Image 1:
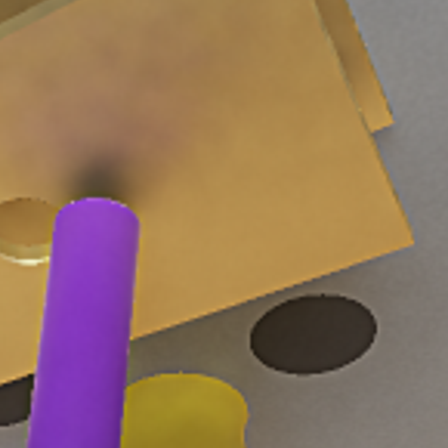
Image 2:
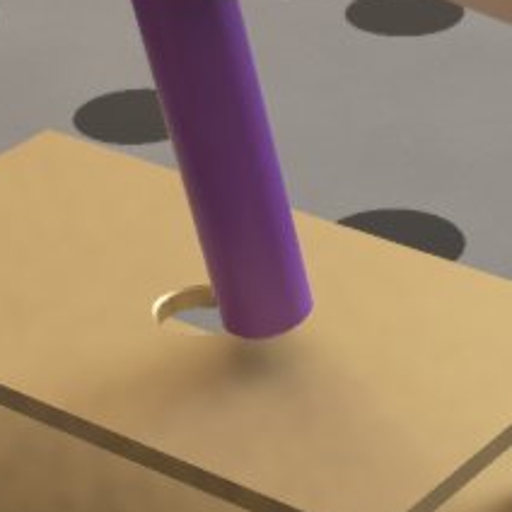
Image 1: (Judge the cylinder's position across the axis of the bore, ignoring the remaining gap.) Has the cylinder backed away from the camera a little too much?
No

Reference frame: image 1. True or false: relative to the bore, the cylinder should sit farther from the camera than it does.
True

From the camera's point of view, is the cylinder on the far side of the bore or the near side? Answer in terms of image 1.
The near side

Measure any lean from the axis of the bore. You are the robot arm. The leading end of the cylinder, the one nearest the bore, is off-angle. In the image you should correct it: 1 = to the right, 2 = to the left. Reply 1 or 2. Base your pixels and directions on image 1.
2

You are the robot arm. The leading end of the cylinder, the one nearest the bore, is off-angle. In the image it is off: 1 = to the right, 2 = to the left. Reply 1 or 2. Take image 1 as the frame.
1

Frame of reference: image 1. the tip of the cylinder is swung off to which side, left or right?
right

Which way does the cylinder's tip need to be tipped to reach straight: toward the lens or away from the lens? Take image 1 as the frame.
Away from the lens, by 11°.

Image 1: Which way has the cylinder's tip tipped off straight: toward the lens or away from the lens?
Toward the lens, by 11°.

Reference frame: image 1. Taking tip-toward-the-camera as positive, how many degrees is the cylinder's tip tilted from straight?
11 degrees

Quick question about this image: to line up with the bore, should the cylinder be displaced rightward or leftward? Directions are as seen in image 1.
It should be displaced leftward.
